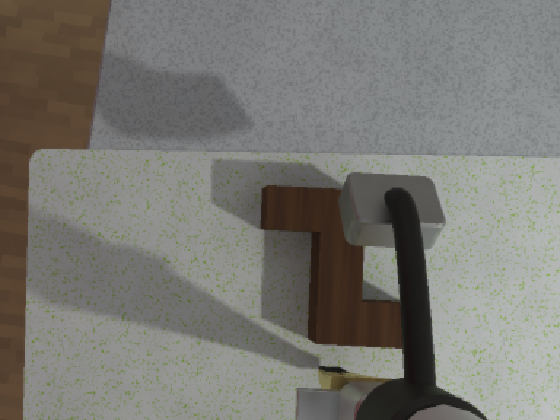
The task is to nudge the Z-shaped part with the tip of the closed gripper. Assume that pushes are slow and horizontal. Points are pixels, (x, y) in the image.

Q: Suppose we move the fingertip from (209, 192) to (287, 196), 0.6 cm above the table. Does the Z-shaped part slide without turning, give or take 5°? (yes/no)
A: no

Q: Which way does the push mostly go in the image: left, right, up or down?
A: right
